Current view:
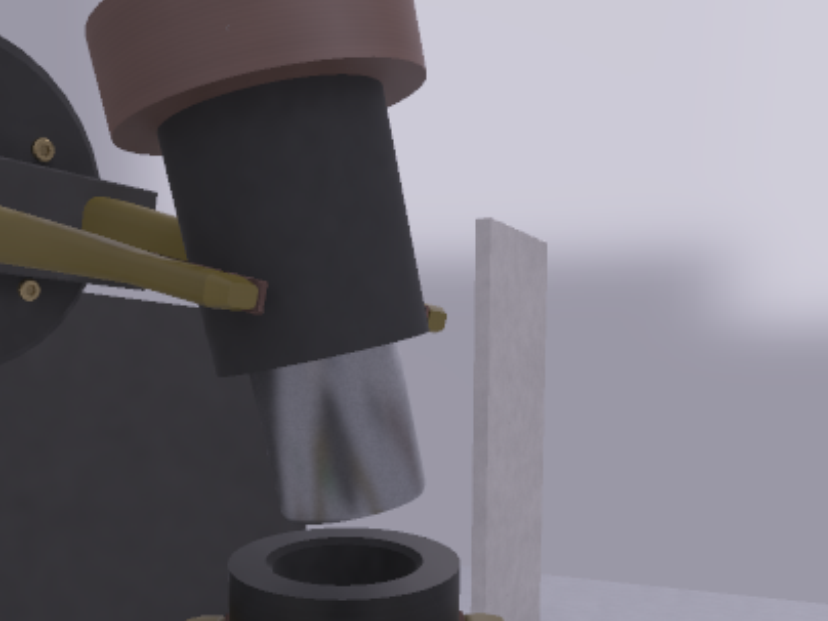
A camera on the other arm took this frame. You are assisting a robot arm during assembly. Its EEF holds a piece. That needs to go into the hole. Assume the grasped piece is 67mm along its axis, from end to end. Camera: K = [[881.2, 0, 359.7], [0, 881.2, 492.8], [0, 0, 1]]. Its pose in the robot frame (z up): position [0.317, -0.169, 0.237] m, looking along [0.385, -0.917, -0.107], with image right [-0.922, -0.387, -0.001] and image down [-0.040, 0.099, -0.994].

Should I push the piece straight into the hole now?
Not yet. Swing the piece's back end 11.8 degrees to the right, pivoting on its tip. Move the piece 1.6 mm to the left and 1.7 mm away from the viewer. Then slide it straight in.

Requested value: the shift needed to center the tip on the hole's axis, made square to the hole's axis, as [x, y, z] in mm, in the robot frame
[2.1, -0.9, 0.2]

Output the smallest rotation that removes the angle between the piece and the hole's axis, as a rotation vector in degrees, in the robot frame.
[3, -11, 2]
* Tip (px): (354, 502)
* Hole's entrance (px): (344, 559)
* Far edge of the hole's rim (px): (344, 538)
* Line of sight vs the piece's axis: 77.6 degrees
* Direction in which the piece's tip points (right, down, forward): [0.20, 0.96, 0.20]
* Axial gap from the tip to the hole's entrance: 9.1 mm
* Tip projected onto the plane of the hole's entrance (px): (355, 562)
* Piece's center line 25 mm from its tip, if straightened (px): (354, 328)
